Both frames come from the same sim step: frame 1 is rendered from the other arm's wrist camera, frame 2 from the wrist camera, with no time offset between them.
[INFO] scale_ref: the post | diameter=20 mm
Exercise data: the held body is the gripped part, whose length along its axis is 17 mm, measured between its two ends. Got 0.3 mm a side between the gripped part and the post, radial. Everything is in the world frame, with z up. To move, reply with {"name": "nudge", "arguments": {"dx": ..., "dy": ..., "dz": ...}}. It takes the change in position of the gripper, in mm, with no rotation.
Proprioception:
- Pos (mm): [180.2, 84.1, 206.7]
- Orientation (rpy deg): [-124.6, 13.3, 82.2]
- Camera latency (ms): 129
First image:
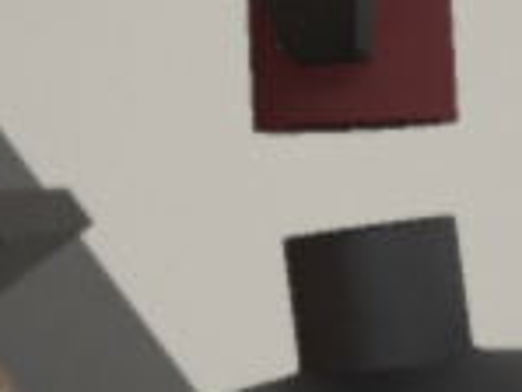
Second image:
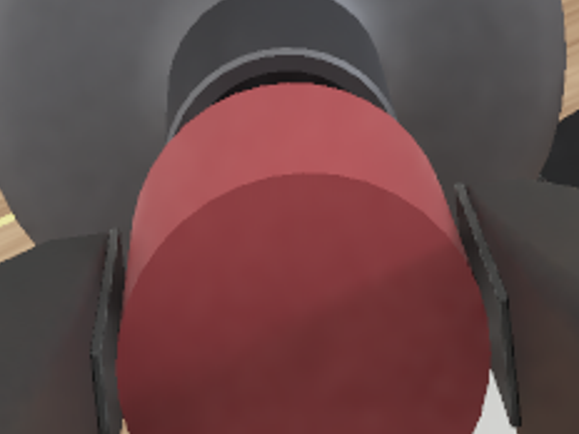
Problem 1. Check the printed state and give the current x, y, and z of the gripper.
[180.2, 84.1, 206.7]
